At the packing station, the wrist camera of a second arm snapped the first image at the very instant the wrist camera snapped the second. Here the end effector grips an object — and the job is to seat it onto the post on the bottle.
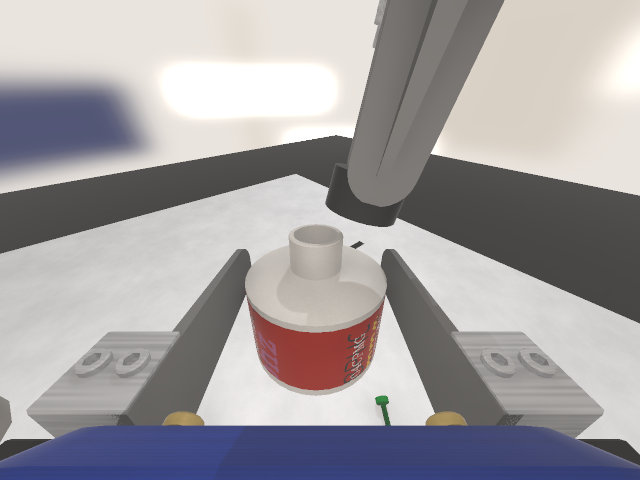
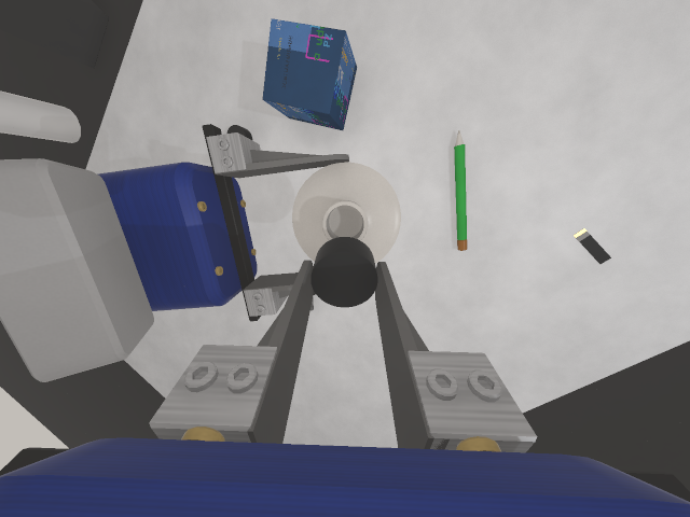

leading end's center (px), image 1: (359, 211)
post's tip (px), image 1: (315, 233)
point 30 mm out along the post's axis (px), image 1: (315, 160)
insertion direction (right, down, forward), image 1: [0.00, 0.90, 0.44]
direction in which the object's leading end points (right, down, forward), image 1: [-0.23, 0.87, 0.43]
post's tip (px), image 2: (344, 224)
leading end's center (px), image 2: (344, 263)
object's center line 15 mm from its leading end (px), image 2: (344, 280)
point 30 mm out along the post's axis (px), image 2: (342, 233)
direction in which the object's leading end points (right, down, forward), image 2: [0.03, -0.48, 0.88]
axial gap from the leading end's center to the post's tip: 10.5 mm
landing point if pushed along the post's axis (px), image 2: (345, 258)
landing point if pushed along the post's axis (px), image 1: (357, 235)
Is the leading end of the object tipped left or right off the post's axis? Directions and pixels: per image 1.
left
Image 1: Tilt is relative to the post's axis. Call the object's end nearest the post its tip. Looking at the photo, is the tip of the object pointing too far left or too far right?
It's pointing too far left.
